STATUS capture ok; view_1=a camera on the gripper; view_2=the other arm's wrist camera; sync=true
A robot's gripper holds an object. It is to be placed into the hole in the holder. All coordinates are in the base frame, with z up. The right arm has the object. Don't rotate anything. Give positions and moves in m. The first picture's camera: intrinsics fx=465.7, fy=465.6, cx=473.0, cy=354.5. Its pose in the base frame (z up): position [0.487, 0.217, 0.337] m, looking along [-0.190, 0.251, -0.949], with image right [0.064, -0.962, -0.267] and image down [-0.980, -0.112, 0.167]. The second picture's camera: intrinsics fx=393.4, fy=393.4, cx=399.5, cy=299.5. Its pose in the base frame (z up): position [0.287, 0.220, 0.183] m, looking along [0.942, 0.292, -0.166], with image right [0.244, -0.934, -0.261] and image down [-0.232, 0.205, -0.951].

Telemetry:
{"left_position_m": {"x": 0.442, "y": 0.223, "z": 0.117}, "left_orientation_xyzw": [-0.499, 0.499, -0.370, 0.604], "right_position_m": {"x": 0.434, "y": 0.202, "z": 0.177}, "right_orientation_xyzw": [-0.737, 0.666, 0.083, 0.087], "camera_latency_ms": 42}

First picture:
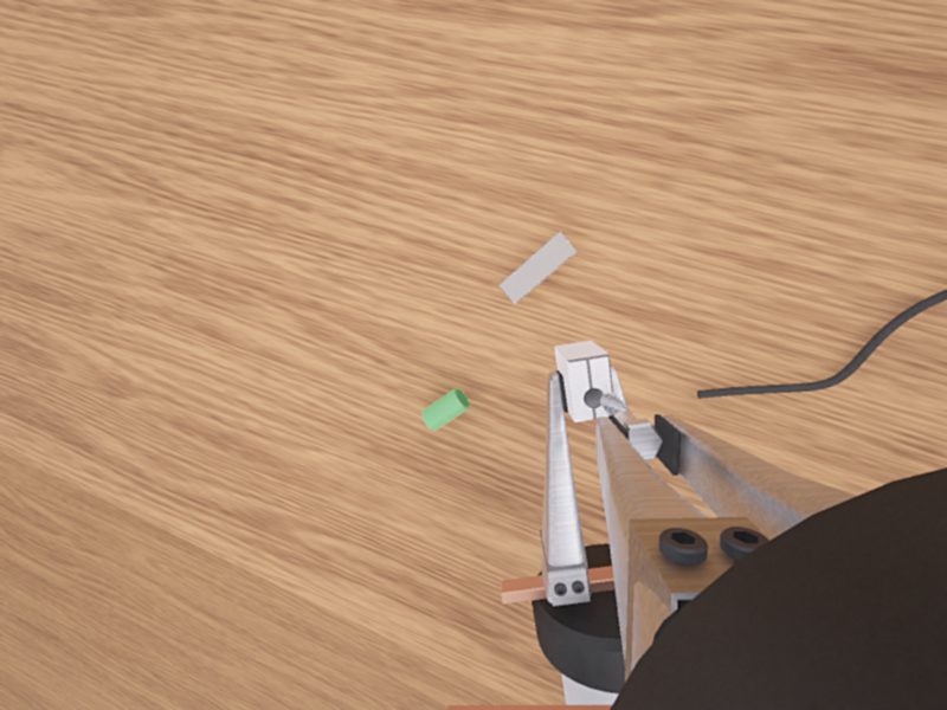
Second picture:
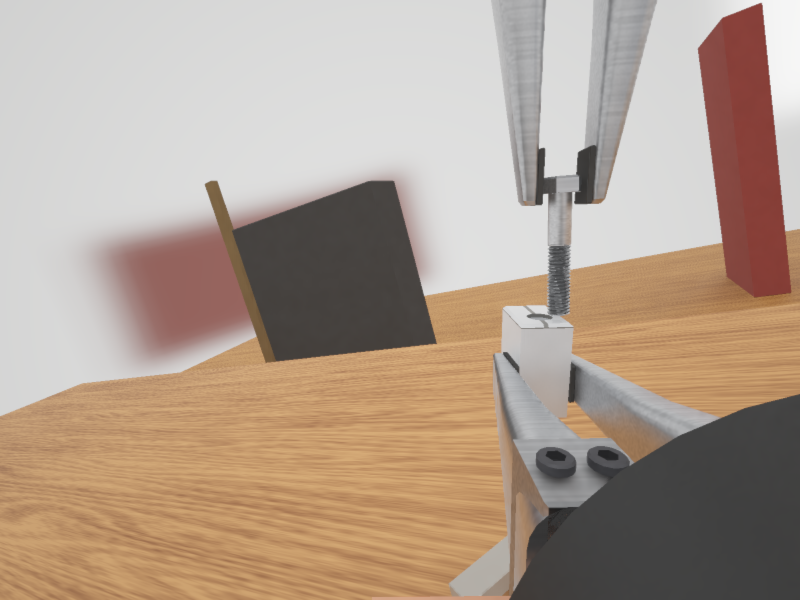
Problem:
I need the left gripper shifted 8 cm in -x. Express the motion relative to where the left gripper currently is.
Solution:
{"x": -0.080, "y": 0.000, "z": 0.000}
